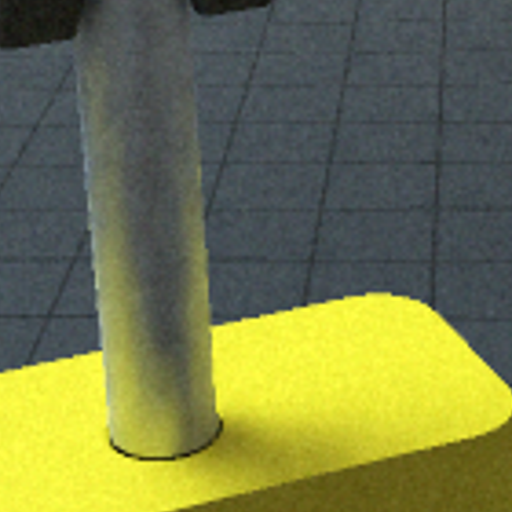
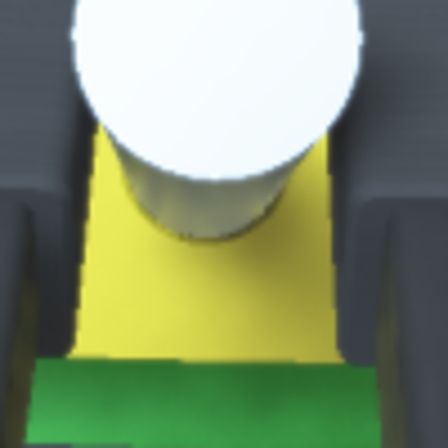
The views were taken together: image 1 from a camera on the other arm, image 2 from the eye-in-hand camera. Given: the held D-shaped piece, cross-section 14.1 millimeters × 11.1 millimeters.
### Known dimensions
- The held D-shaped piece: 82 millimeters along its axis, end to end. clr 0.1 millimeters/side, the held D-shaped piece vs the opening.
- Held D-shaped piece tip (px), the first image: [163, 427]
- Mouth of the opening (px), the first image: [163, 428]
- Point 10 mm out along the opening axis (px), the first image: [157, 361]
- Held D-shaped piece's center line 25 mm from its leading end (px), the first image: [149, 255]
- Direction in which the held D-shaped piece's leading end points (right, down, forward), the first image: [0.05, 0.92, 0.38]
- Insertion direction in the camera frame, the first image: [0.06, 0.92, 0.38]
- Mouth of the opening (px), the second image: [205, 159]
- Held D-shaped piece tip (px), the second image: [205, 160]
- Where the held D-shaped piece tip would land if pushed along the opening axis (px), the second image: [205, 160]
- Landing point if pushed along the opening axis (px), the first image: [163, 429]

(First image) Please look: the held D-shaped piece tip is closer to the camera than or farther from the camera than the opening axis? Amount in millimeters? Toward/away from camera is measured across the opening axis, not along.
0 mm

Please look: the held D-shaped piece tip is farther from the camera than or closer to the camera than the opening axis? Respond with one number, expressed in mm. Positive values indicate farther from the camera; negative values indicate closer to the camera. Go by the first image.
0

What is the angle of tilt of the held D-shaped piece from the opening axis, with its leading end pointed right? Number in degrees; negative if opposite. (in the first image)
0
